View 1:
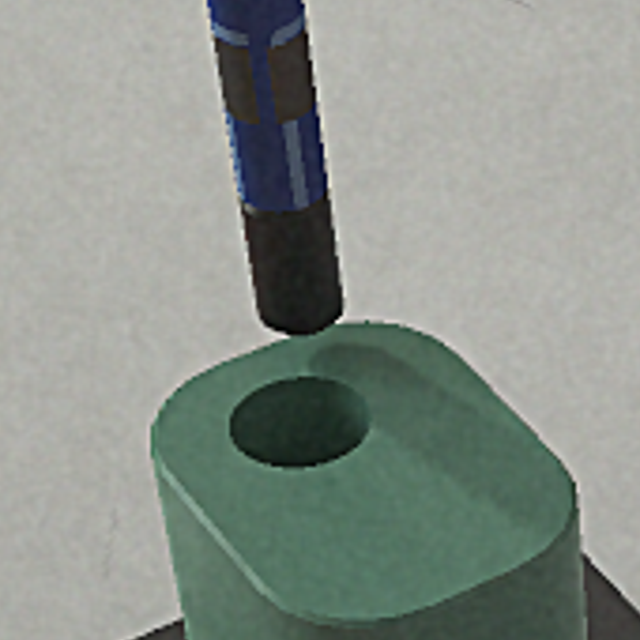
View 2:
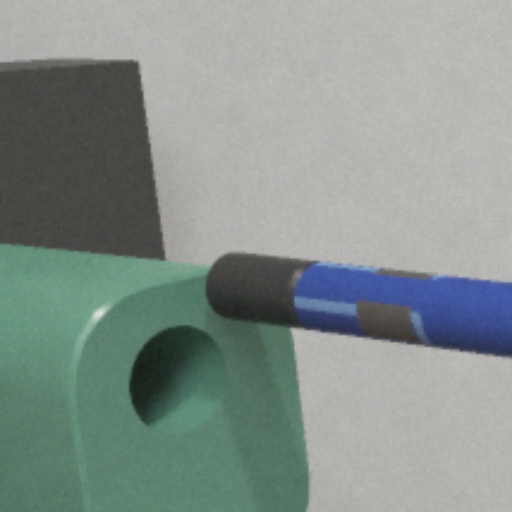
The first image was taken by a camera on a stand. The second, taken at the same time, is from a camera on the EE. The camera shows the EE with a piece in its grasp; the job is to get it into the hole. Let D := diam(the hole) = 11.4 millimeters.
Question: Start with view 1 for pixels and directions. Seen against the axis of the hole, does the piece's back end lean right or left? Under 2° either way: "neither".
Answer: neither
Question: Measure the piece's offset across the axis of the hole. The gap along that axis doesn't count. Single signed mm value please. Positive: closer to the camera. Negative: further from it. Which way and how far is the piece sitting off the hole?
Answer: -10.6
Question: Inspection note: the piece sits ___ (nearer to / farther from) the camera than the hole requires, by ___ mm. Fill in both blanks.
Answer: Farther from, 10.6 mm
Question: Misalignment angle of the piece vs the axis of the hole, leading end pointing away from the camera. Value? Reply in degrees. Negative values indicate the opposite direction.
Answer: 1
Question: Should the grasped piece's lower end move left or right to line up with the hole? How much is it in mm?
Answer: 1.4 mm left
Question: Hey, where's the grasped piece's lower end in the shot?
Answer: (302, 317)
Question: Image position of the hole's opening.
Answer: (300, 421)
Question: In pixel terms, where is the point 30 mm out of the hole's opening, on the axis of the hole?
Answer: (254, 115)
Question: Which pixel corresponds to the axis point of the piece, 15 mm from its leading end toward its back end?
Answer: (280, 170)
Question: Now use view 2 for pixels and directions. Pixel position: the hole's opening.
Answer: (179, 380)
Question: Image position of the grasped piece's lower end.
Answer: (227, 284)
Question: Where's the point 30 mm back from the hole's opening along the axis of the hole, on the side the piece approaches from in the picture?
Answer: (396, 412)
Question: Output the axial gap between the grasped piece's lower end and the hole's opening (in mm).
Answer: 2.3
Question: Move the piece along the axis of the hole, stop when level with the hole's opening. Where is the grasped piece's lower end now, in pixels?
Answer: (212, 283)
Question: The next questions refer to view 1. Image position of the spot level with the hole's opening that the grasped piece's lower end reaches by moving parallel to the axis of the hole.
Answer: (305, 338)
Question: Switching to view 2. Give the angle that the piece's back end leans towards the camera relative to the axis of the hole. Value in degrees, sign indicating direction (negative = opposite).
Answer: 0
